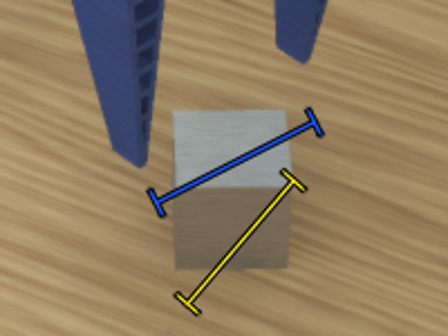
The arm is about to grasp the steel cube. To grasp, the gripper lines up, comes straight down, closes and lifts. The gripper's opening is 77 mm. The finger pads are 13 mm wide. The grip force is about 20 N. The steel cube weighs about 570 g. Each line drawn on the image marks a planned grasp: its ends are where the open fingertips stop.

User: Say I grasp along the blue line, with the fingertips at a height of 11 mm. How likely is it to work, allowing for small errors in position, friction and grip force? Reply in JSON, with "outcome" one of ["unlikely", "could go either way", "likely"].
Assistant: {"outcome": "unlikely"}
